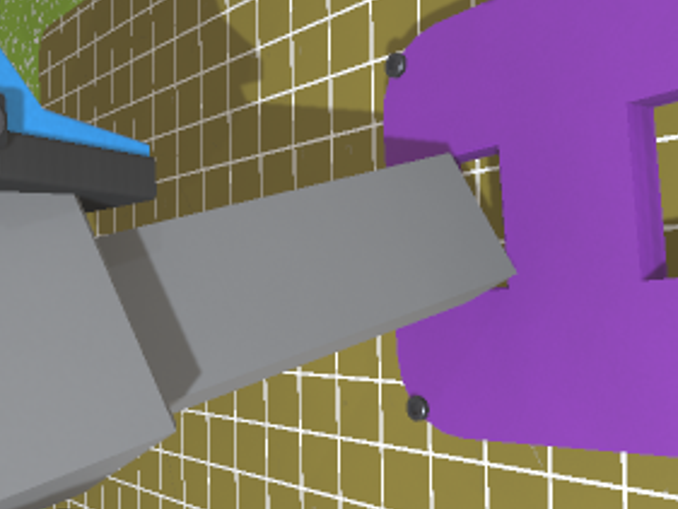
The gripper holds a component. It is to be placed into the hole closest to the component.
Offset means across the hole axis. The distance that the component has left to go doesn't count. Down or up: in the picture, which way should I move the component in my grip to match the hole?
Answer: up
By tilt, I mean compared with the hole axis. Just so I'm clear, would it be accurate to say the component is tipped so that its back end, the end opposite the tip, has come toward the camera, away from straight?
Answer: Yes
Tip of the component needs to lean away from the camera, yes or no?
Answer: No
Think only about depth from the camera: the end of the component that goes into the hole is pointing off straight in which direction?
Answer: Away from the camera
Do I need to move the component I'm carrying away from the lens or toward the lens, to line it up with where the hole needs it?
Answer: I need to move it away from the lens.
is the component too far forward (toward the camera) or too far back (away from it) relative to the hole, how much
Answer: too far forward, 1.3 mm
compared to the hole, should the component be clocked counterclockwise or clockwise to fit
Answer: clockwise
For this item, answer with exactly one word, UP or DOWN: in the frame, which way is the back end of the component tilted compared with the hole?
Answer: DOWN
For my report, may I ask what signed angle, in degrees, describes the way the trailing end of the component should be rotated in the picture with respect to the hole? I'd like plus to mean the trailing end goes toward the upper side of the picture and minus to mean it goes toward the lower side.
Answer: +13.4°
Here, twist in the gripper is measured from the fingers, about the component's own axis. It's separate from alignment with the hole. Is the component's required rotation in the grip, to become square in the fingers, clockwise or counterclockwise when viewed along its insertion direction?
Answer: Clockwise
